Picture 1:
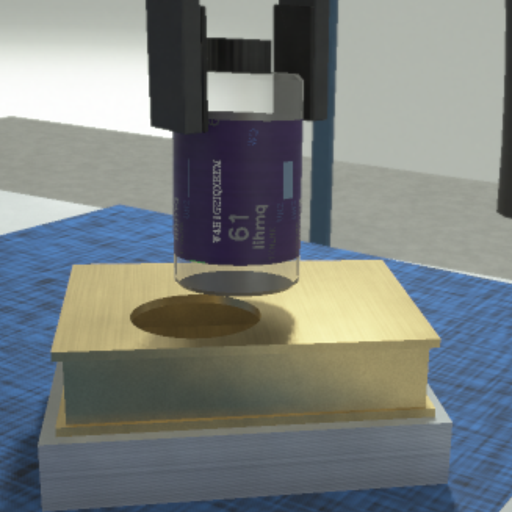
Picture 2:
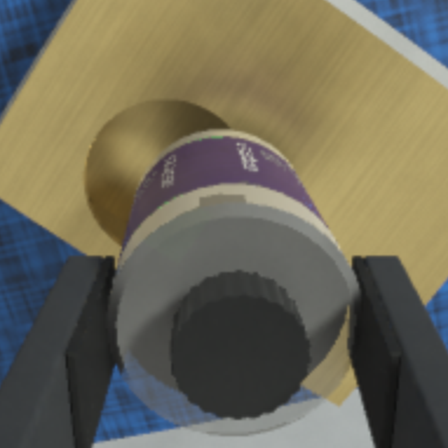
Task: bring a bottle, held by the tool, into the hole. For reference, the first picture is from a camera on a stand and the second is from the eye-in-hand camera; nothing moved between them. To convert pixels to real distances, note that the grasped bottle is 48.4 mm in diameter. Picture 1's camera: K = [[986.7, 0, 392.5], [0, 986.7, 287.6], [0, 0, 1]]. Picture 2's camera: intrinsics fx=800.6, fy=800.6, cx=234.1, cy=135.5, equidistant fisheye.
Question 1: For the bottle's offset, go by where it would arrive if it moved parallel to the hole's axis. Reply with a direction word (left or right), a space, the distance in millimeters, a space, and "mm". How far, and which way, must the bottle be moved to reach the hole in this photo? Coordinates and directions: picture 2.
left 16 mm

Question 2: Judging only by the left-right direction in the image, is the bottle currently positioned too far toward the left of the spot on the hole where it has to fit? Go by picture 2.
No

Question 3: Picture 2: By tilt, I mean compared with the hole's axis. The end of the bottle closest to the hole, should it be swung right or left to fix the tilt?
It should be swung right.

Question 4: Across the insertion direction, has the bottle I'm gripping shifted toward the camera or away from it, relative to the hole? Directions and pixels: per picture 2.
It has shifted away from the camera.

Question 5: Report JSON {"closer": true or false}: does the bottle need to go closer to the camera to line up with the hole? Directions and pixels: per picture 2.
{"closer": true}

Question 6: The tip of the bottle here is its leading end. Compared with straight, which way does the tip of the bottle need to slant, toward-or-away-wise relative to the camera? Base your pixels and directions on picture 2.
Toward the camera

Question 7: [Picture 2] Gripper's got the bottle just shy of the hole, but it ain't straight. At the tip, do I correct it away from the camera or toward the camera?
Toward
